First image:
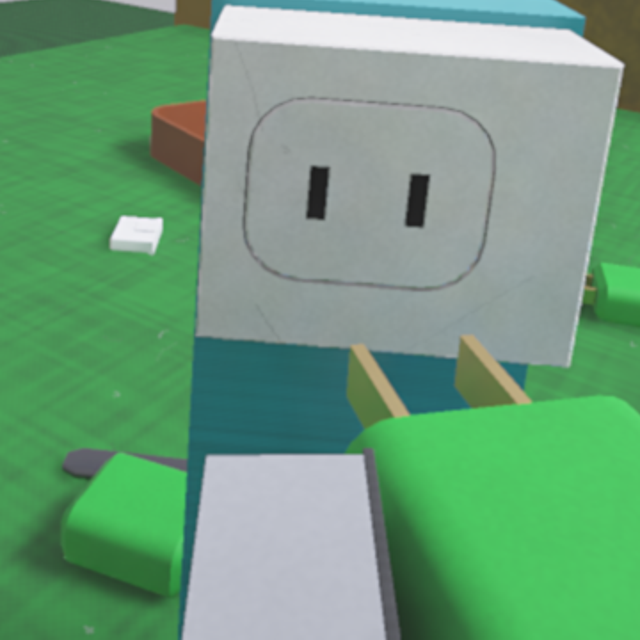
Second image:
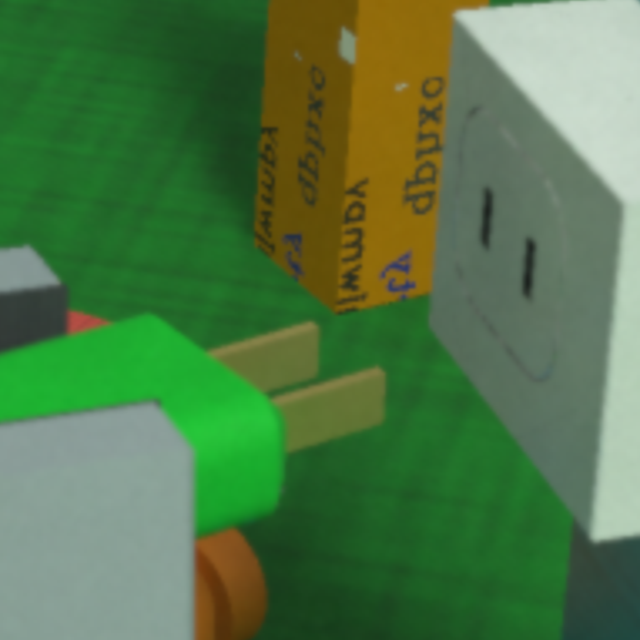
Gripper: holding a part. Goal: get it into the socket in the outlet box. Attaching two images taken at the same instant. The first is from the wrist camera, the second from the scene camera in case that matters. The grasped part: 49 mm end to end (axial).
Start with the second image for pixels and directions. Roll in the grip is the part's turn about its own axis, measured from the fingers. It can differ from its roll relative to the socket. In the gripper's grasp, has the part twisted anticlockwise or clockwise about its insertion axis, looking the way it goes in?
Clockwise

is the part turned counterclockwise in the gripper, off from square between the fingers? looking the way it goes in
no

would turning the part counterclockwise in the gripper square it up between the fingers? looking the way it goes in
yes

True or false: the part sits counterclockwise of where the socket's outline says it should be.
True.

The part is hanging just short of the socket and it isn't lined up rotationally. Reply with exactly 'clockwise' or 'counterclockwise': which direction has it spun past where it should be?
counterclockwise

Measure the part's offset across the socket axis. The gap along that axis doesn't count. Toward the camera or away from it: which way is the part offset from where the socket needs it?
Away

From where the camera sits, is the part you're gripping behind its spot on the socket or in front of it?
Behind

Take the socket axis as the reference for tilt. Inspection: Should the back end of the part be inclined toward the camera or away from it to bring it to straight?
The back end should be inclined 13.2° away from the camera.

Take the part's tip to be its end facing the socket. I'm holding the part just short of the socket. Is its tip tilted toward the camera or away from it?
Away from the camera.

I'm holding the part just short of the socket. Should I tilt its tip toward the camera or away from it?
Toward the camera.

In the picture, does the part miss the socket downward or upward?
It misses downward in the picture.

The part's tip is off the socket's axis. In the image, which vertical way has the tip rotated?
Up
